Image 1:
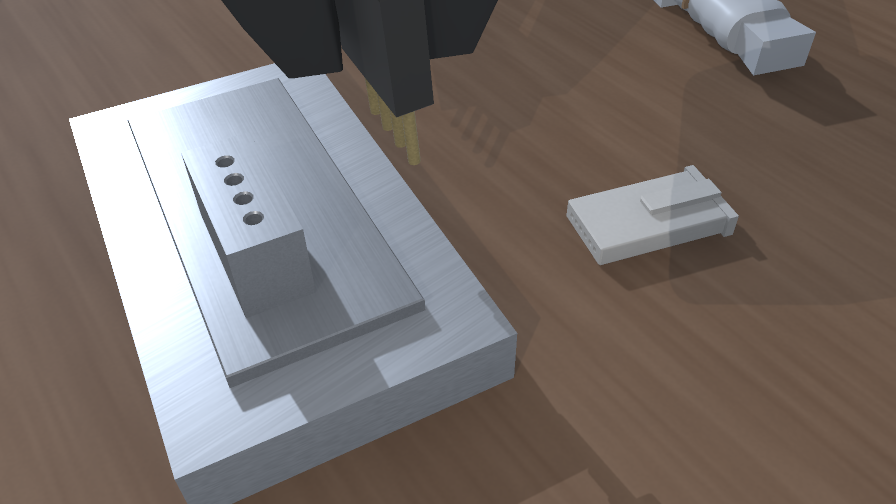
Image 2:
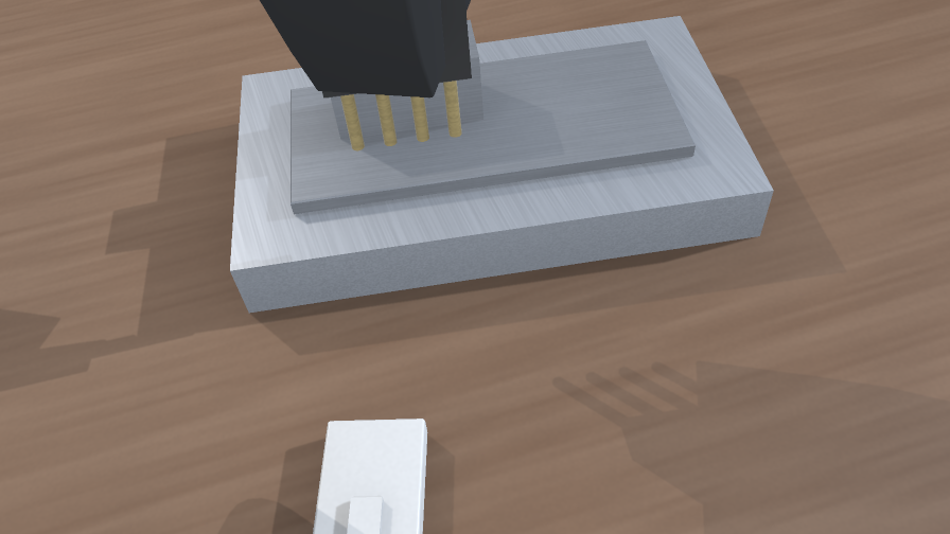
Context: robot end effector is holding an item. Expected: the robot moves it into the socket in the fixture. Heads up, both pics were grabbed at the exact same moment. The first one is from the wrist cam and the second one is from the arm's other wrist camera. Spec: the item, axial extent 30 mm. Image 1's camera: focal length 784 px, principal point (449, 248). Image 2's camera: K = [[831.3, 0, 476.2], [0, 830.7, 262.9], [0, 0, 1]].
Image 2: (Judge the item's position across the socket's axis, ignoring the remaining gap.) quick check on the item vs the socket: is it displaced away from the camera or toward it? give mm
toward the camera, 26 mm
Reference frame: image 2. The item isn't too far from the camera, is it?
No, it isn't.
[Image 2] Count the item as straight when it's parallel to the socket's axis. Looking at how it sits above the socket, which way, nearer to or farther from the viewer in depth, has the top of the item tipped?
Away from the viewer
